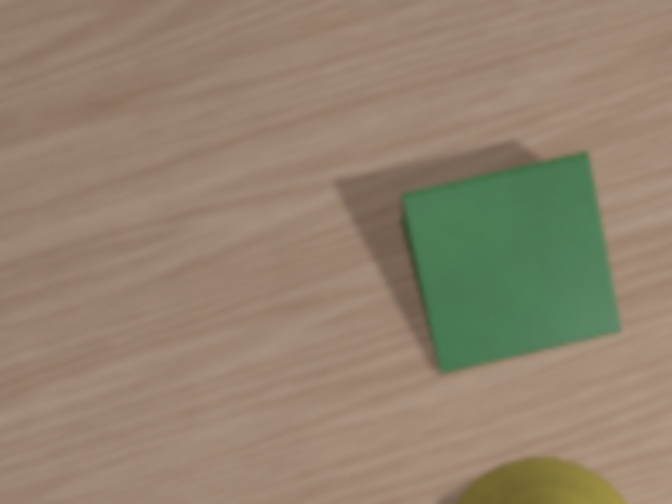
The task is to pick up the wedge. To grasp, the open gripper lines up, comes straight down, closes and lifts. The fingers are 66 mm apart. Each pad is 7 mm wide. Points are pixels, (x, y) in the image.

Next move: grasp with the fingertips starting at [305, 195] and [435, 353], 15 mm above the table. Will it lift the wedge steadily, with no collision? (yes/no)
no
